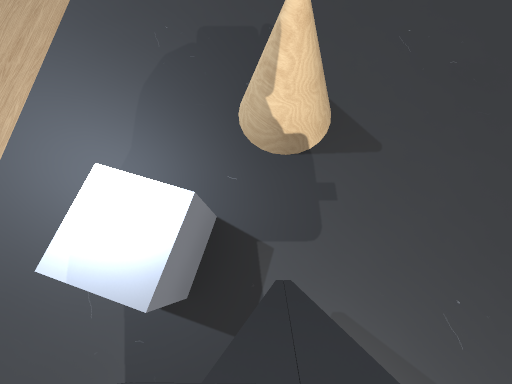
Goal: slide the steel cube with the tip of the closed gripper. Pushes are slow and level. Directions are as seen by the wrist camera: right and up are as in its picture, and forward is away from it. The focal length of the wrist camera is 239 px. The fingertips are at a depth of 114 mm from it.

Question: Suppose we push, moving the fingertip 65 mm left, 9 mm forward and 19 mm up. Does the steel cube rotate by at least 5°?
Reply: No.

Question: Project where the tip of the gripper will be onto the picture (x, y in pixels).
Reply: [153, 240]

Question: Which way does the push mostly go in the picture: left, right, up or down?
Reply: left

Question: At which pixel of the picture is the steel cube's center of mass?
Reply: [146, 237]
